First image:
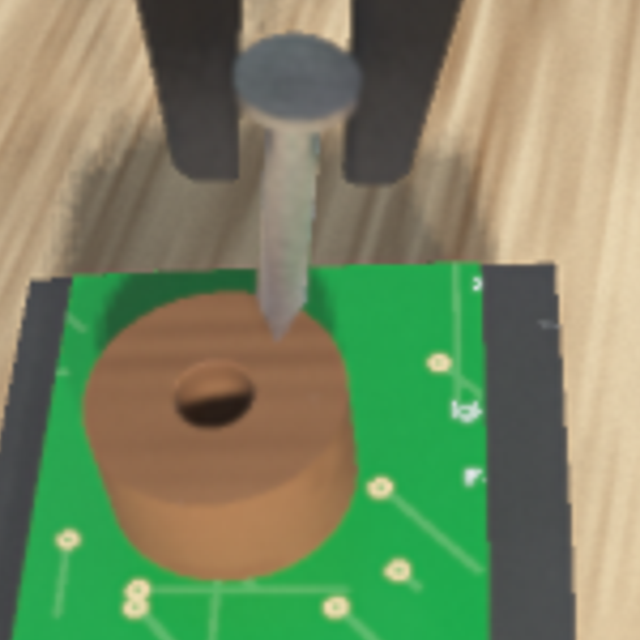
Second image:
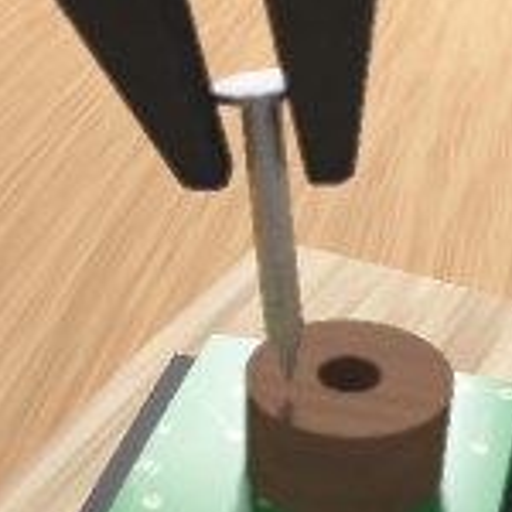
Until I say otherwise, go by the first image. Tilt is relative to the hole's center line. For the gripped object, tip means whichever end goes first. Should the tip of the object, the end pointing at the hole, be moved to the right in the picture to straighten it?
Yes

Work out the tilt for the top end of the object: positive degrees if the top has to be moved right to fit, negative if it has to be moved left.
-8°

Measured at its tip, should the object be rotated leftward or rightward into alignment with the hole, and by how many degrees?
Rightward, 8°

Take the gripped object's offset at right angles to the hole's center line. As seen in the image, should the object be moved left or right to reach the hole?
Left

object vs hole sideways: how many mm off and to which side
5 mm, right

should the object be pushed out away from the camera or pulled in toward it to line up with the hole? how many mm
pulled in toward the camera, 3 mm

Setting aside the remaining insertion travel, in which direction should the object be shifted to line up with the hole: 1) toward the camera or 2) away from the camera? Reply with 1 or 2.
1

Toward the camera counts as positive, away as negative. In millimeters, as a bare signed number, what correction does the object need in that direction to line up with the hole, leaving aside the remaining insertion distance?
3

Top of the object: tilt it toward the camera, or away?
Away

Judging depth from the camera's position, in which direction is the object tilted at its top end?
Toward the camera's position
